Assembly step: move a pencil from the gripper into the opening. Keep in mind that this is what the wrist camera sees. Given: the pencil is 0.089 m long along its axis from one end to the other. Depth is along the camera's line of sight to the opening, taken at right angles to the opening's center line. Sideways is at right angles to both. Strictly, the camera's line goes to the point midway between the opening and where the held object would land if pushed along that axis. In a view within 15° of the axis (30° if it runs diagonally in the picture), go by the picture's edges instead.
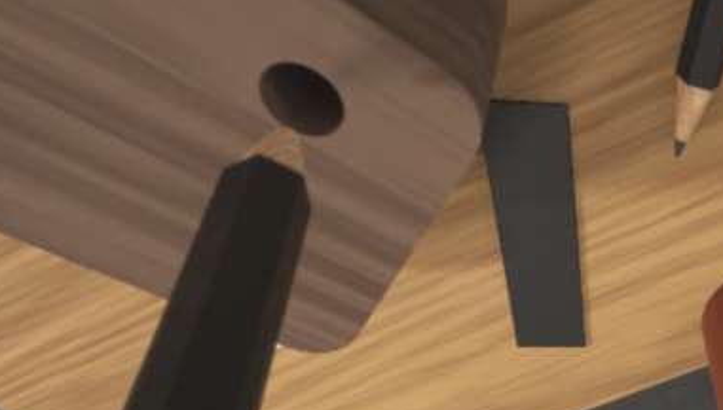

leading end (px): (291, 121)
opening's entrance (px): (302, 100)
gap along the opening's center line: 8 mm
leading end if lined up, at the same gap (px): (287, 128)
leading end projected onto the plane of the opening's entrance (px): (306, 93)
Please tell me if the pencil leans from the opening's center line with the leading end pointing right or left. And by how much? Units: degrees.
4.0° left
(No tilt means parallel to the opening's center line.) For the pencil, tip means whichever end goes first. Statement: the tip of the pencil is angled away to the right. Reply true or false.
false
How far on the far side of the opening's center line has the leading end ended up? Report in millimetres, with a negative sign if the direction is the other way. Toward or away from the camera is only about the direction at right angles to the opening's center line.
-1
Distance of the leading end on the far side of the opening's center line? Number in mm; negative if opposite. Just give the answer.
-1
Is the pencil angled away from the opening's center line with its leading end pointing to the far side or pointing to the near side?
far side
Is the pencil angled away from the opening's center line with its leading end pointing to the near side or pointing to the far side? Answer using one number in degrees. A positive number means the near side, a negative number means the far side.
-4.1
